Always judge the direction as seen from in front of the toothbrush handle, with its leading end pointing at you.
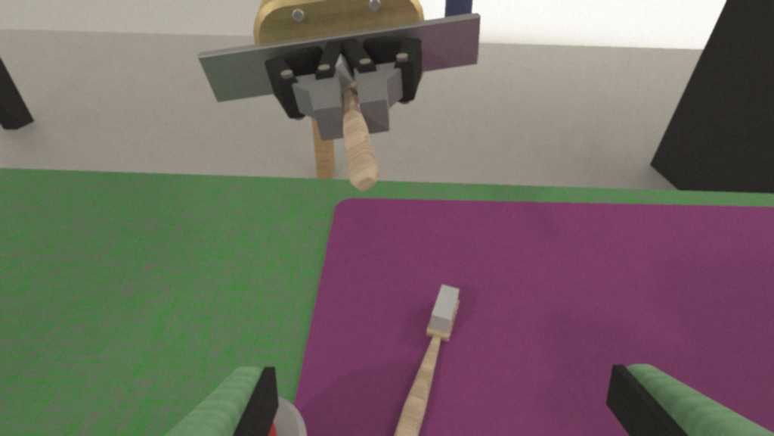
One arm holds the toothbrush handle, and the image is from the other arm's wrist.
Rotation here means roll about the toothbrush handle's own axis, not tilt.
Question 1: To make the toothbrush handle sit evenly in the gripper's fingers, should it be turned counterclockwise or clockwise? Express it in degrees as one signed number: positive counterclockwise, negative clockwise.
-22
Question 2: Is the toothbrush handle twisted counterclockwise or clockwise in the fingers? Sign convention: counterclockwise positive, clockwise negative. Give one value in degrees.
22
